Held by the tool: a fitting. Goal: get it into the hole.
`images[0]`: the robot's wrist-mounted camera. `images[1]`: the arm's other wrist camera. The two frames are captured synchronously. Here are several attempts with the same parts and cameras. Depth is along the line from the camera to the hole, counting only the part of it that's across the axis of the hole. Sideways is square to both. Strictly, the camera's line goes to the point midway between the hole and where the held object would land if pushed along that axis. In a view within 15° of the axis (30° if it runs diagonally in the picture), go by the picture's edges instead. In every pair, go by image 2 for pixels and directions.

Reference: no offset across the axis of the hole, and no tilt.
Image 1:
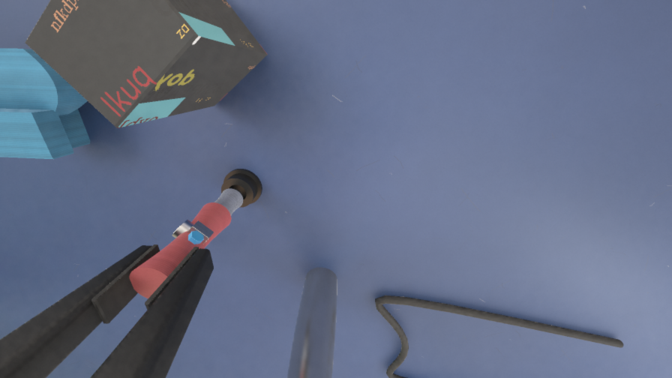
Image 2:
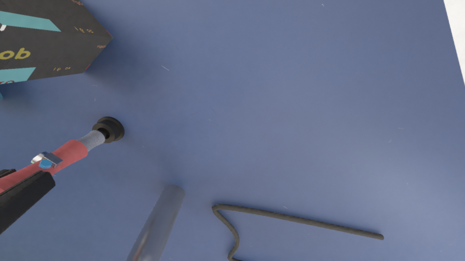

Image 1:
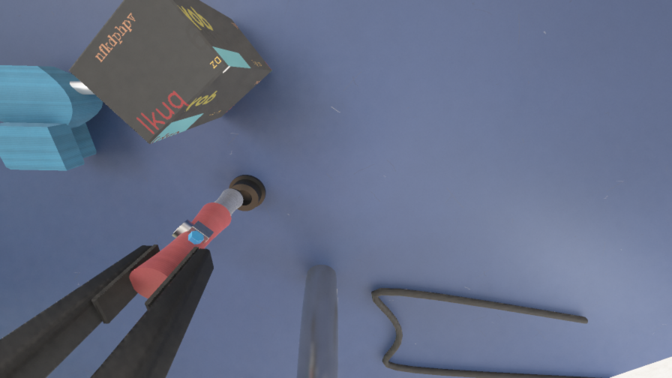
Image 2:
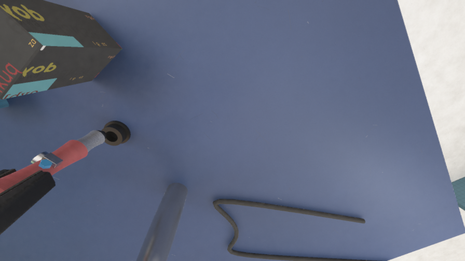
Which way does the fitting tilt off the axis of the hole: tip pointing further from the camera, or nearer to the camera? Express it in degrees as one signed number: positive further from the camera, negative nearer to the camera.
-3
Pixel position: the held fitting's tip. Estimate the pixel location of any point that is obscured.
(103, 133)
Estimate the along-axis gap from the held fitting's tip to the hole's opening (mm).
6.9 mm

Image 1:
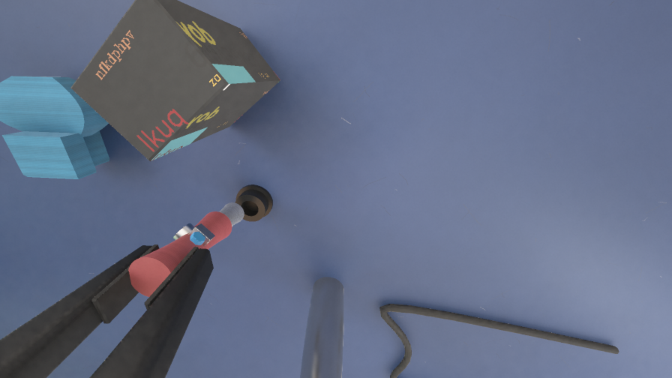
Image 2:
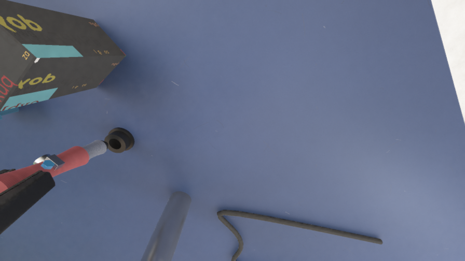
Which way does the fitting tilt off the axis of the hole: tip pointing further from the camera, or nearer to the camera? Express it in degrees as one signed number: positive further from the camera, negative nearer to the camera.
6
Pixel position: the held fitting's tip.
(105, 144)
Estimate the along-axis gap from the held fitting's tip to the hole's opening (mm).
3.5 mm
